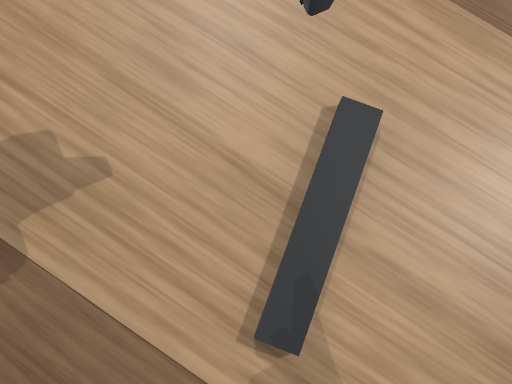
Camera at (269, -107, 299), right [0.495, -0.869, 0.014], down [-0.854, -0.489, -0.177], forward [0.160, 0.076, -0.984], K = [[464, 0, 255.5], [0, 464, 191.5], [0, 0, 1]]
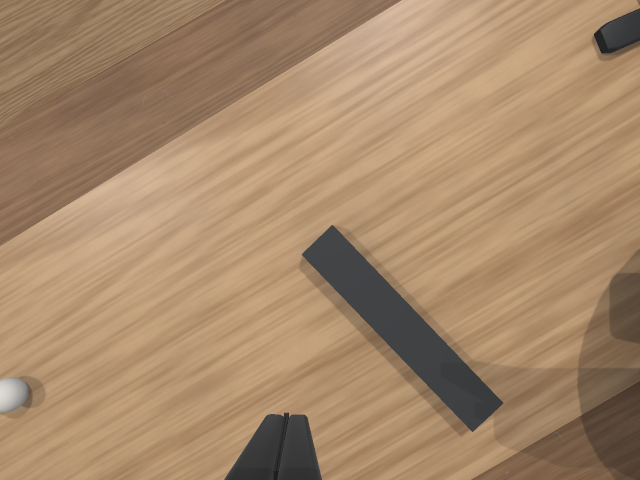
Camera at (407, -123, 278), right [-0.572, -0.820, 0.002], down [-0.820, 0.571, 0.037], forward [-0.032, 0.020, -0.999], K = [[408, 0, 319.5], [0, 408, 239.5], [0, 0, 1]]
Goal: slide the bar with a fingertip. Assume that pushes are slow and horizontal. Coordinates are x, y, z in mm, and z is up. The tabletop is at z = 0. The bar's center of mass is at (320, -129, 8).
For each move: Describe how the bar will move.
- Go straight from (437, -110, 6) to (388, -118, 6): It slides along with almost no turn.
